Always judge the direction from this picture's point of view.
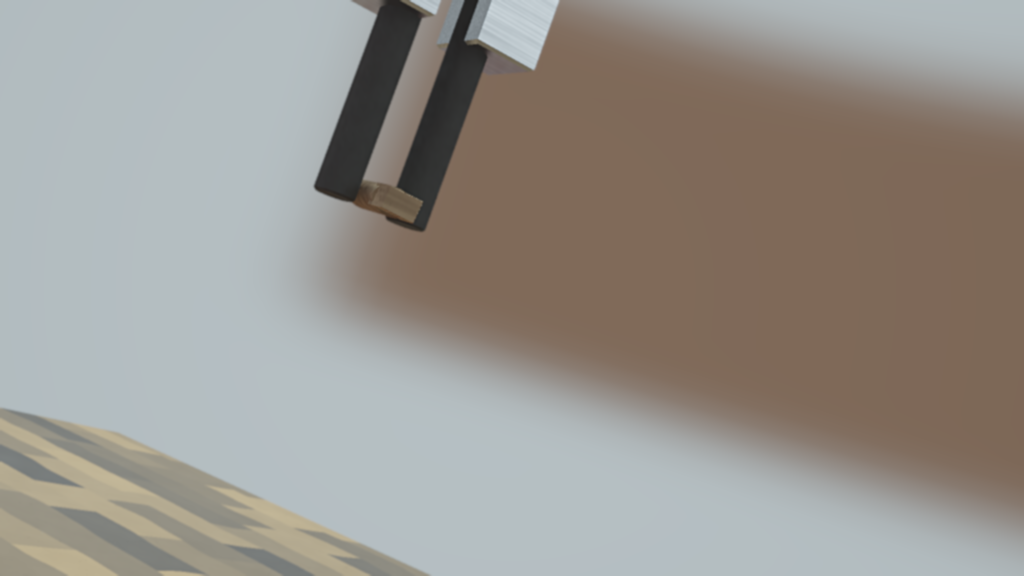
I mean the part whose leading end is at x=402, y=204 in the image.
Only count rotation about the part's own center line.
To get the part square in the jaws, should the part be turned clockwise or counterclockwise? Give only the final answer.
Counterclockwise

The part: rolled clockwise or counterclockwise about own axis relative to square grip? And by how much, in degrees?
Clockwise, 3°
